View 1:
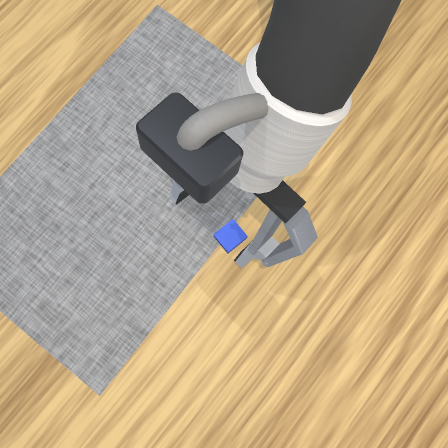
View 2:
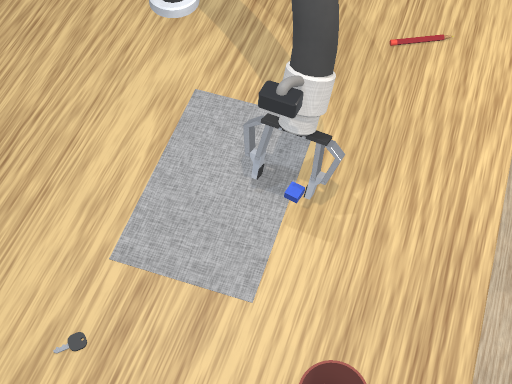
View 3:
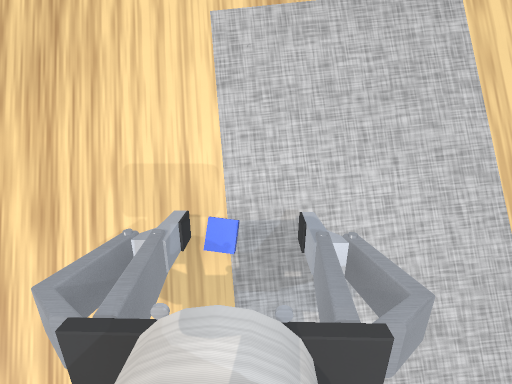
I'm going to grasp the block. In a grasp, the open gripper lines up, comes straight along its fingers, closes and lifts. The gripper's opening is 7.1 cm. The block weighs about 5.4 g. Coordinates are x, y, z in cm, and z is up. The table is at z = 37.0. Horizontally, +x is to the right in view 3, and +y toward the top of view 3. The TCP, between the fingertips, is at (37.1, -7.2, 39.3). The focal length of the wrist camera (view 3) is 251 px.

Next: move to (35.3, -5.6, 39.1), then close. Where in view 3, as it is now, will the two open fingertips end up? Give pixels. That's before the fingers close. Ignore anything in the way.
(164, 199) and (270, 200)

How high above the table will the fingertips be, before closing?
2.1 cm

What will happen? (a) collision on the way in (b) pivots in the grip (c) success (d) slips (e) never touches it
e

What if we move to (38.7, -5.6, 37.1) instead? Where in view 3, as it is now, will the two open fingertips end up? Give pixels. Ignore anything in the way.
(220, 202) and (315, 203)

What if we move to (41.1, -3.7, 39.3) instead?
(251, 170) and (358, 171)

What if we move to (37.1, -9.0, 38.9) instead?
(191, 250) and (298, 252)

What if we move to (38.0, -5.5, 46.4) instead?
(163, 180) and (349, 183)
